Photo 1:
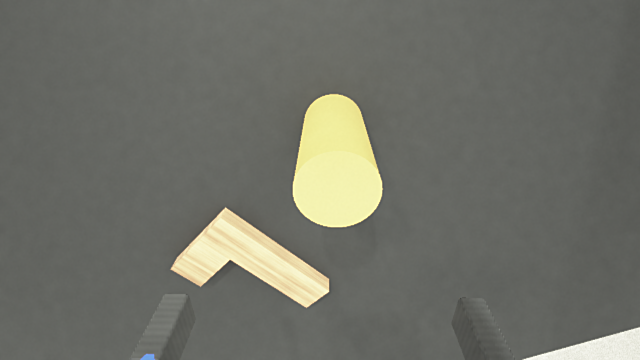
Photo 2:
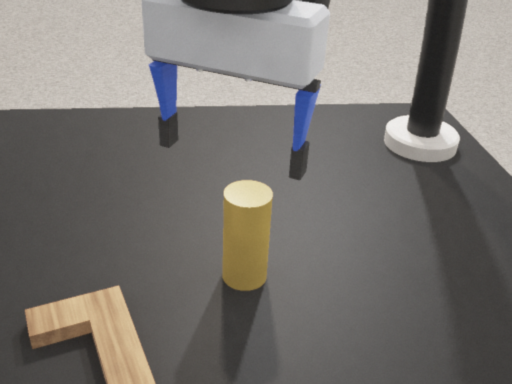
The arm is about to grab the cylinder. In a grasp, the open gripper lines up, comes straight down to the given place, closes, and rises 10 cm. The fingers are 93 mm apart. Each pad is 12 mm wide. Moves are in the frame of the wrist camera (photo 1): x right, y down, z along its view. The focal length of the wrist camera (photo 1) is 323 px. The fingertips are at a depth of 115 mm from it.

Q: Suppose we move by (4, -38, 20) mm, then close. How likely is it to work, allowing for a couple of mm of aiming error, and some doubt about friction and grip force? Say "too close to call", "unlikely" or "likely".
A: unlikely

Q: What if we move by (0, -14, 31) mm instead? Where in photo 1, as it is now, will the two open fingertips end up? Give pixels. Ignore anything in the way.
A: (219, 250) and (425, 252)

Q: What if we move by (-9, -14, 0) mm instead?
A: (167, 268) and (428, 271)
